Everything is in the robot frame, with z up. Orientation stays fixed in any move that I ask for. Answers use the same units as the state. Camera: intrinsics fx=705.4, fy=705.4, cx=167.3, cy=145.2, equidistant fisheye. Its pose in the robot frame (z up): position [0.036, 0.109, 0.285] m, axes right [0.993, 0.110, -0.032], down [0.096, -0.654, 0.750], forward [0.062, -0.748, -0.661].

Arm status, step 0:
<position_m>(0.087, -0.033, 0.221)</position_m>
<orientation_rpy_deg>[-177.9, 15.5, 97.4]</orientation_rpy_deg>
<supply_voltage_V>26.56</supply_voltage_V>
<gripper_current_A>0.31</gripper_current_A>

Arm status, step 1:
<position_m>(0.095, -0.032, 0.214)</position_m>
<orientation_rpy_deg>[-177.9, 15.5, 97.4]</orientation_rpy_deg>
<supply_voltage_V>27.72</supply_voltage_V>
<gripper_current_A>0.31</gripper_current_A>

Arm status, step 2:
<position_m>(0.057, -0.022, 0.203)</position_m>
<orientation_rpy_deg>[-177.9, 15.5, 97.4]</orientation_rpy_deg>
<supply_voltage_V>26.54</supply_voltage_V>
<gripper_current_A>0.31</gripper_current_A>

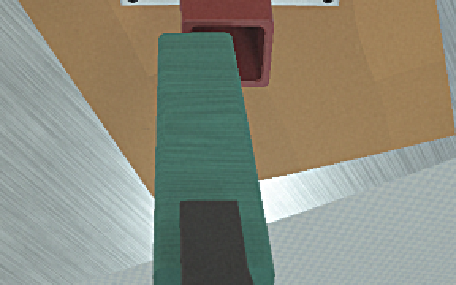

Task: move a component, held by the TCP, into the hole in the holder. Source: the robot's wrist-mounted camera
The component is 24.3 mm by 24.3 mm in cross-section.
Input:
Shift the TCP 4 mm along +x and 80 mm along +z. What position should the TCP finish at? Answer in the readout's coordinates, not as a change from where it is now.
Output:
(0.061, -0.022, 0.283)
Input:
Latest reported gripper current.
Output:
0.31 A
